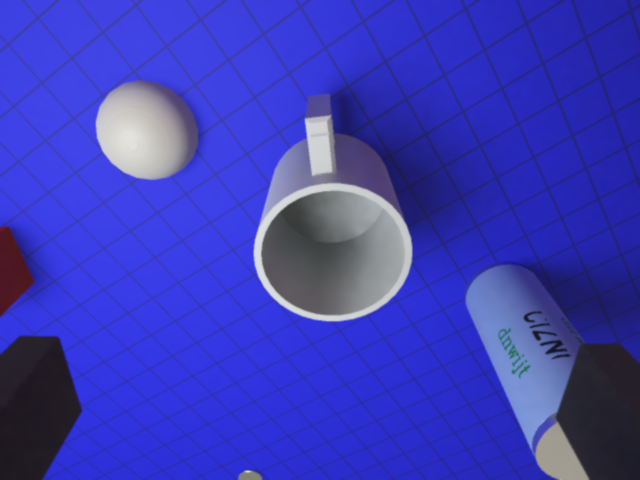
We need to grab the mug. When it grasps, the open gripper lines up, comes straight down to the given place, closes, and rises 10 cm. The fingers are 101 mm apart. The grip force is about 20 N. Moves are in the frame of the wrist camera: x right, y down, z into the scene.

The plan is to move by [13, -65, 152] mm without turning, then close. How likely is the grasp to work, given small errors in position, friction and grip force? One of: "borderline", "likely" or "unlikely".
borderline

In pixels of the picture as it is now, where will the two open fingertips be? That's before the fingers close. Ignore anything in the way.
[247, 169] and [440, 171]
